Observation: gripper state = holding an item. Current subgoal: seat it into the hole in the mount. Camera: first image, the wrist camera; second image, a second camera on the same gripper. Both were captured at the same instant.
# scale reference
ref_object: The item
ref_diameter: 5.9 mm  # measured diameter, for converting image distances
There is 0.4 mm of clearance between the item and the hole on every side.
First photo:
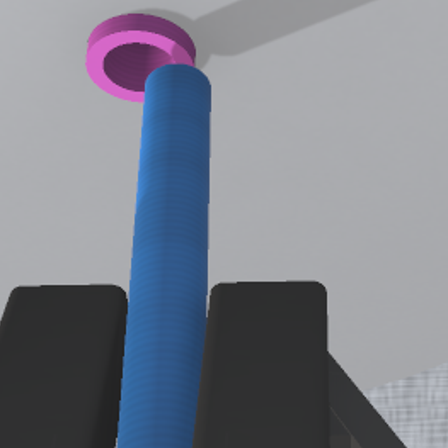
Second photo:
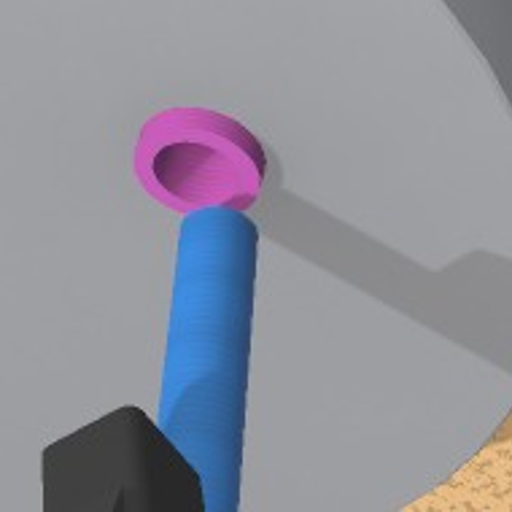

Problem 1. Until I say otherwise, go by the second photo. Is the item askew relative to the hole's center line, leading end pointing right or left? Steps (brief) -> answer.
Leading end at [219, 230]
10 mm back along its center line: [209, 336]
If it were straight, that would be at [190, 336]
The difference has a component of 17.5 px right
At about 14.3 px/mm, that's 17.5 / 14.3 = 1.2 mm
Its tail end leans asin(1.2 / 10) = 7° that way, so its leading end points left
=> Left

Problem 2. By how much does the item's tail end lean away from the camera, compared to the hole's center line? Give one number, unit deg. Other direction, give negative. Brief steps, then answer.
If it were straight, the item would be seen about 50° from end-on
It's seen about 48° from end-on
Its tail end leans 50 - 48 = 2° closer to the camera, so its leading end points farther from the camera
=> -2

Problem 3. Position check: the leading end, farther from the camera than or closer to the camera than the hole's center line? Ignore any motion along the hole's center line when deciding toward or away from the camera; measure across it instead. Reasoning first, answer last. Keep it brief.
The second photo: leading end at [219, 230], hole at [196, 173]
The first photo: leading end at [178, 85], hole at [140, 68]
Let g be the gap along the axis, d the offset away from the second photo's camera, and s the offset to the right in the second photo
s ≈ 2.8 mm
In the second photo it looks 3.5 mm out along the axis: 0.75 g + 0.66 d - 0.01 s = 3.5
In the first photo it looks 3.5 mm across the axis (right is positive): 0.86 d + 0.51 s = 3.5
Solving: g = 2.6 mm, d = 2.4 mm
=> Farther
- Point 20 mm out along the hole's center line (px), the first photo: [120, 252]
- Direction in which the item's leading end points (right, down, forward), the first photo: [-0.06, -0.72, 0.69]
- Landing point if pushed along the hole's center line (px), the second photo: [226, 204]
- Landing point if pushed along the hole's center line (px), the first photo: [180, 64]
